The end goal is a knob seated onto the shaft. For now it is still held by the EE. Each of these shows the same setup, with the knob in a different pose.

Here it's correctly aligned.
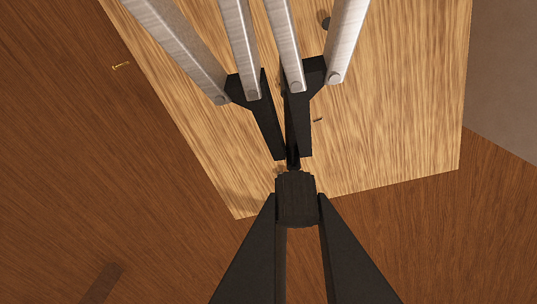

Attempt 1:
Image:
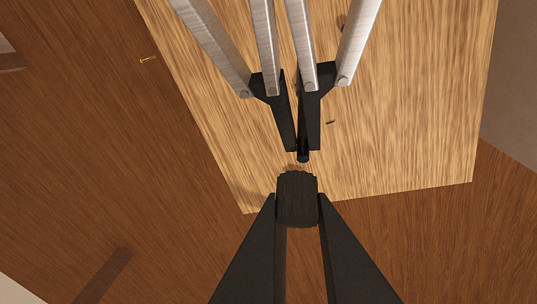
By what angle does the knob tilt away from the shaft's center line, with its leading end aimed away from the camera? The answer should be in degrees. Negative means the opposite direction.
0

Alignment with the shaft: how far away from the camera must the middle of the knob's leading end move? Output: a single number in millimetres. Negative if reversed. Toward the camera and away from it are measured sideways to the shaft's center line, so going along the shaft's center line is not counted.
10.2
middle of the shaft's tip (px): [302, 160]
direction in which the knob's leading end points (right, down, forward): [0.09, -0.81, 0.58]

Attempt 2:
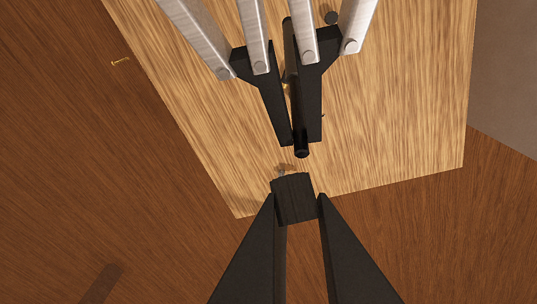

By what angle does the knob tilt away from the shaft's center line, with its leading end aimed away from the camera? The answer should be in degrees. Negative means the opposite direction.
-18

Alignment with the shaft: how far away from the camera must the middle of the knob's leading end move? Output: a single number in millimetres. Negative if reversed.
-7.6
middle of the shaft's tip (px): [302, 155]
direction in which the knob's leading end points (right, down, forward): [-0.21, -0.92, 0.32]

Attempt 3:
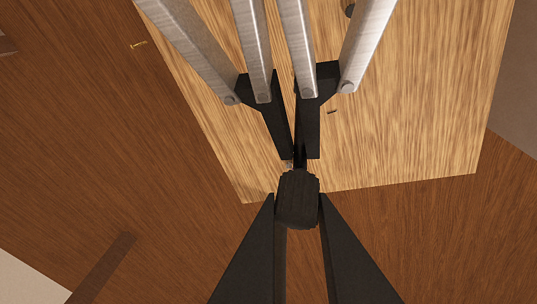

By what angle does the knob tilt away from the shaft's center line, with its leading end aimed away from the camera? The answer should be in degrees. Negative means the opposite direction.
9

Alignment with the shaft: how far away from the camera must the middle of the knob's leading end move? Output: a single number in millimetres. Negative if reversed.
-0.1
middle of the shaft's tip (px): [299, 170]
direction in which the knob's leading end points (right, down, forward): [0.19, -0.75, 0.64]

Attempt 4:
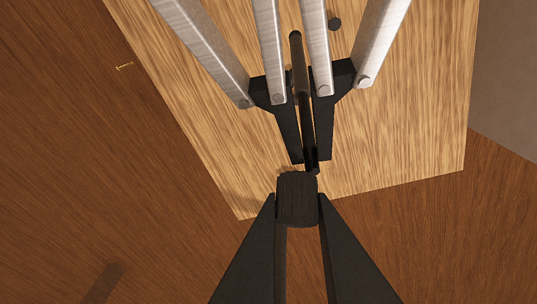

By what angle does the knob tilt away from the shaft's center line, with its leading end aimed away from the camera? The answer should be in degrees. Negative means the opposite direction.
-1
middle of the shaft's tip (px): [312, 173]
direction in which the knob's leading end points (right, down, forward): [0.08, -0.83, 0.56]

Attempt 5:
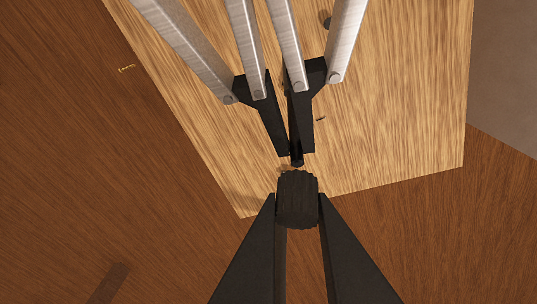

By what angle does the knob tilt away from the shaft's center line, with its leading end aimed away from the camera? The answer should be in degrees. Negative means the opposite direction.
6

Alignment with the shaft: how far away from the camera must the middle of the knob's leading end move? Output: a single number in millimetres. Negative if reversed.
3.1
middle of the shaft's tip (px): [297, 165]
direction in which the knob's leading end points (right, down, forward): [0.12, -0.75, 0.64]

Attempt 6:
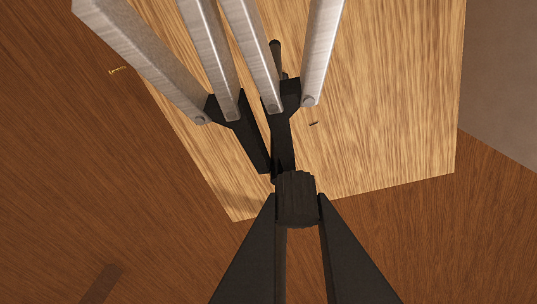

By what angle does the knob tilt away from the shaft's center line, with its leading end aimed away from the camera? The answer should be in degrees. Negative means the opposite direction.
1

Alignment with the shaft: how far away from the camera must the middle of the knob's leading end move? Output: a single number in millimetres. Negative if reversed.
5.9
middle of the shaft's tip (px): [277, 183]
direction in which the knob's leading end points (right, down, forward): [0.01, -0.80, 0.60]

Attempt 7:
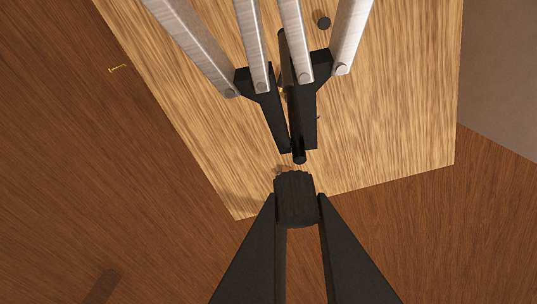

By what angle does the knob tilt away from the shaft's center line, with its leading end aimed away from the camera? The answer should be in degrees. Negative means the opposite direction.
0
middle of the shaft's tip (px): [299, 161]
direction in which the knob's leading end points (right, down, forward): [-0.06, -0.80, 0.59]
